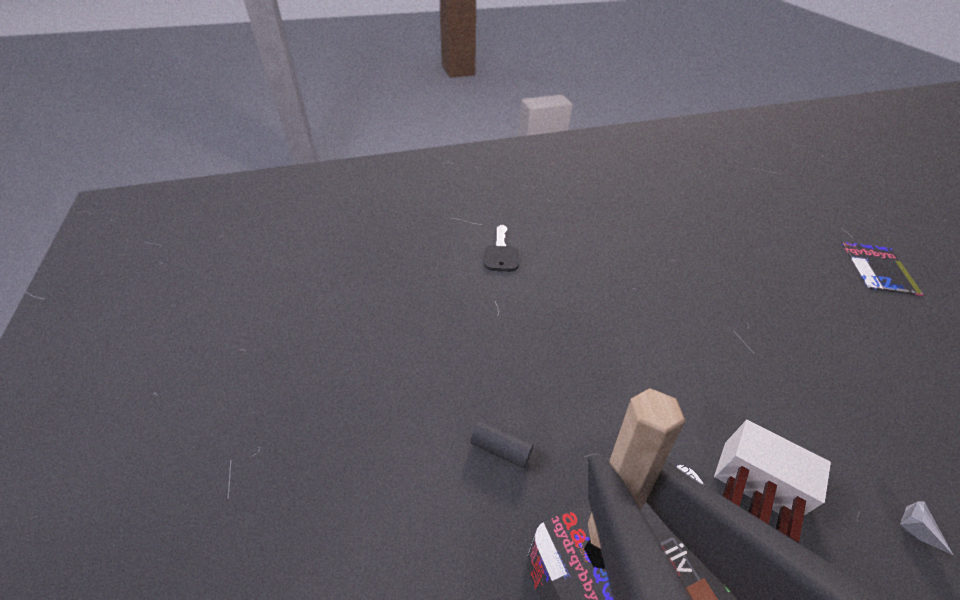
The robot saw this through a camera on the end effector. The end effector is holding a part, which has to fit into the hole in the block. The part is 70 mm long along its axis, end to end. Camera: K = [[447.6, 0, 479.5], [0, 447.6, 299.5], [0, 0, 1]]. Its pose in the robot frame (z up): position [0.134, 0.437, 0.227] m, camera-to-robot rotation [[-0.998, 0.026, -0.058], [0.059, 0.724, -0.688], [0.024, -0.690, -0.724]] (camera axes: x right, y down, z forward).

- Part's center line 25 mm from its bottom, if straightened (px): (624, 508)
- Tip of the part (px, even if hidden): (605, 533)
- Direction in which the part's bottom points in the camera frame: [0.00, 0.77, 0.64]
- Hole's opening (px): (601, 551)
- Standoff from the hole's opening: 2.1 cm
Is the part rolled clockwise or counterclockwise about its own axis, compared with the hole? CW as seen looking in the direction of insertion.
Clockwise
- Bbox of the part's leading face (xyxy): [589, 517, 622, 551]
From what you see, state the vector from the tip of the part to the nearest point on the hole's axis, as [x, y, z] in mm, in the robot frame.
[-3.2, 0.3, 0.0]
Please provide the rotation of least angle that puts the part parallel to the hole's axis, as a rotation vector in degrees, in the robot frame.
[-6, -1, 0]
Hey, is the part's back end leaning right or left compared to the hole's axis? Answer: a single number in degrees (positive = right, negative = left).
-1
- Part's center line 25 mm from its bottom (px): (620, 498)
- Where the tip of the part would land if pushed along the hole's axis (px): (593, 551)
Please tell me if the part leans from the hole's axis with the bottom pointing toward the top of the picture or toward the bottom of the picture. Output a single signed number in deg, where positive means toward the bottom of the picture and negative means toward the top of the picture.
+6
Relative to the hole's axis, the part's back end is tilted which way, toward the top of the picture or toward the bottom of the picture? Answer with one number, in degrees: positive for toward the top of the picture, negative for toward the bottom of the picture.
+6
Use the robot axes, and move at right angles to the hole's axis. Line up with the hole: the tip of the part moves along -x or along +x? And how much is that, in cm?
0.3 cm -x
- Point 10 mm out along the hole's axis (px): (607, 543)
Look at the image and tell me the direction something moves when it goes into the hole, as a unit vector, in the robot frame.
[0.00, 0.00, -1.00]
